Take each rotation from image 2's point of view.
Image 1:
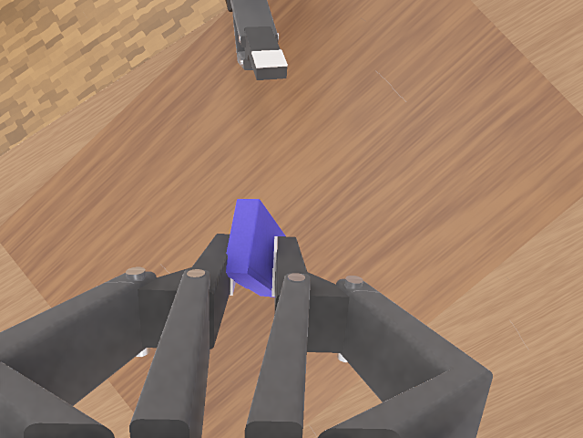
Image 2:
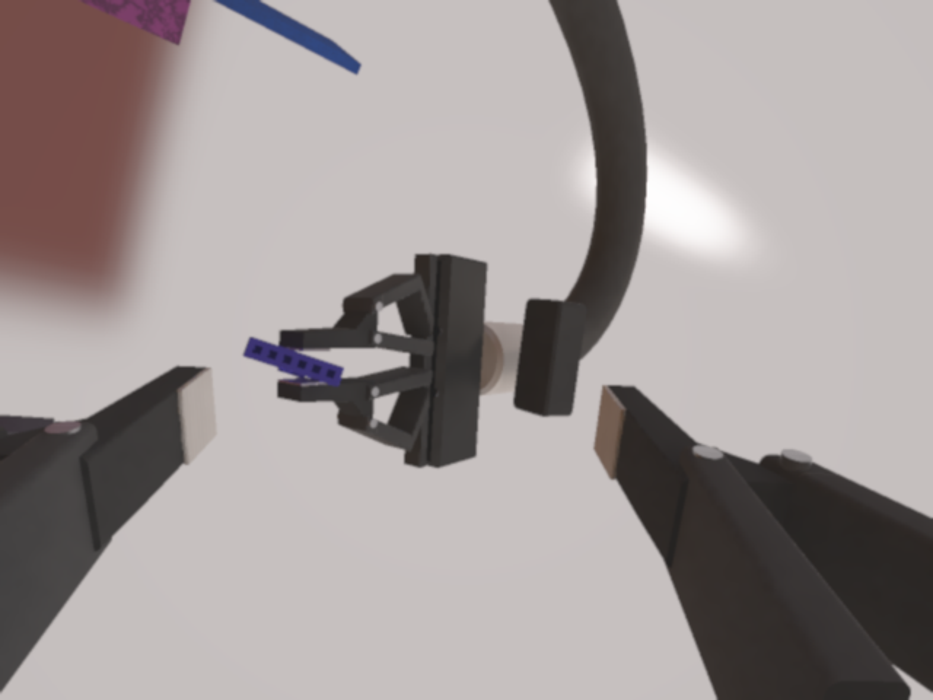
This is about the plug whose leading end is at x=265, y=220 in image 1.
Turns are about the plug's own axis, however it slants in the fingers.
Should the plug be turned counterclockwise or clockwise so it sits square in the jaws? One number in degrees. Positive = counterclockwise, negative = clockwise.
17
